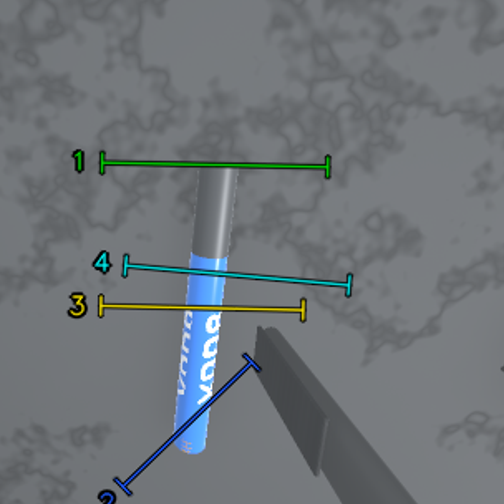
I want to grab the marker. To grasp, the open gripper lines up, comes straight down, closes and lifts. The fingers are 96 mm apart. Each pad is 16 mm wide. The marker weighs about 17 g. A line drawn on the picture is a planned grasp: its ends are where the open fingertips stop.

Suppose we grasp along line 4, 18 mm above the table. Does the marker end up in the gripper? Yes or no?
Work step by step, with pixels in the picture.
Open fingertips: (125, 265) and (349, 285)
Way in: clear.
Between the pads: nothing. They close 2 mm short of it.
Answer: No
